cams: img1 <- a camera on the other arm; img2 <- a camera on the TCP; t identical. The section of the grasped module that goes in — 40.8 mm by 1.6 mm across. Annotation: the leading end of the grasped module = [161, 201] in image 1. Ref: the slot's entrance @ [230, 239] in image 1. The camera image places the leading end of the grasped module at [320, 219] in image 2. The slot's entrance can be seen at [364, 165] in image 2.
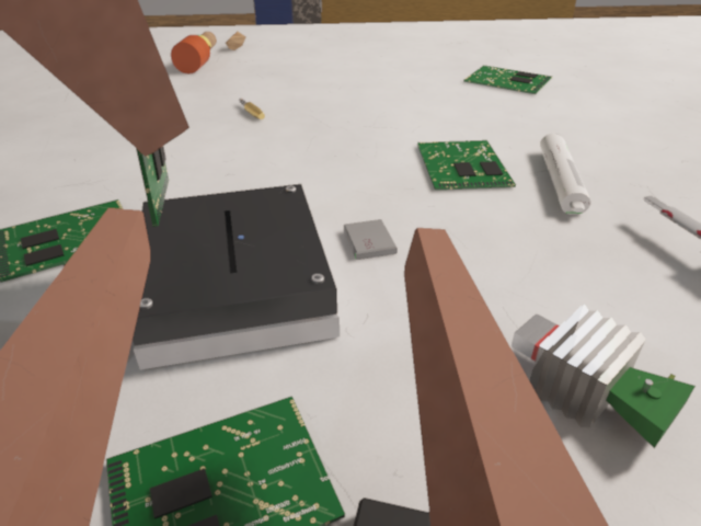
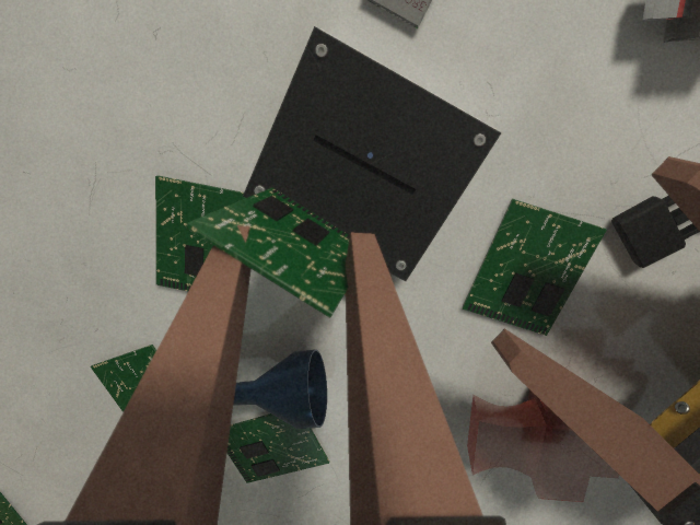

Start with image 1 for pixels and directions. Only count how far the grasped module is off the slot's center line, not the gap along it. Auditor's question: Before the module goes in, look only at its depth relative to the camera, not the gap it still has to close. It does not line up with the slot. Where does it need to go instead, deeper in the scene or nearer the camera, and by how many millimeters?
Nearer the camera, 6.9 mm
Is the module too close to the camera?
No.
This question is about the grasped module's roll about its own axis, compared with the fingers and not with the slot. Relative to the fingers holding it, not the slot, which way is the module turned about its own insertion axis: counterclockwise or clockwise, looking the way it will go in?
Clockwise
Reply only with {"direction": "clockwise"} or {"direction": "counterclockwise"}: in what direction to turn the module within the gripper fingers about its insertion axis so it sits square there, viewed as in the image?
{"direction": "counterclockwise"}
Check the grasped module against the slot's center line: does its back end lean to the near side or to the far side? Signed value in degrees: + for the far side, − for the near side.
7
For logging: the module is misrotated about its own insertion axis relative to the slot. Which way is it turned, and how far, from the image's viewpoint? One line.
clockwise 2 degrees
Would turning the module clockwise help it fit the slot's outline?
No.
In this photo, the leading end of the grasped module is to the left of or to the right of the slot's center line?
left
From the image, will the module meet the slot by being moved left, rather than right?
No
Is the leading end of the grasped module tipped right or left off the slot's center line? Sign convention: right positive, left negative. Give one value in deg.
-1
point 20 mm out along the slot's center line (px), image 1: [222, 191]
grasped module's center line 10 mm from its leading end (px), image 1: [156, 174]
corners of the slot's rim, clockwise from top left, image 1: [224, 210], [230, 210], [237, 272], [229, 273]
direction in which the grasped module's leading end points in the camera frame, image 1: [0.03, 0.87, 0.49]
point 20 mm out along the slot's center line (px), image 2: [360, 176]
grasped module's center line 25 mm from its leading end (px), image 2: [297, 238]
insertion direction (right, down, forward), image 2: [0.11, -0.38, 0.92]
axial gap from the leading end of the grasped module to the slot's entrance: 15.8 mm
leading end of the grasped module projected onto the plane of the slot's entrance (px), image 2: [327, 207]
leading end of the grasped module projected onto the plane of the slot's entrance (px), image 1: [170, 239]
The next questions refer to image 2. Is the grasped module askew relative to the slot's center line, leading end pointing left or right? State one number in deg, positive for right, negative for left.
6
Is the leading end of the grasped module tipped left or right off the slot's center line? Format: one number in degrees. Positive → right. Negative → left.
6
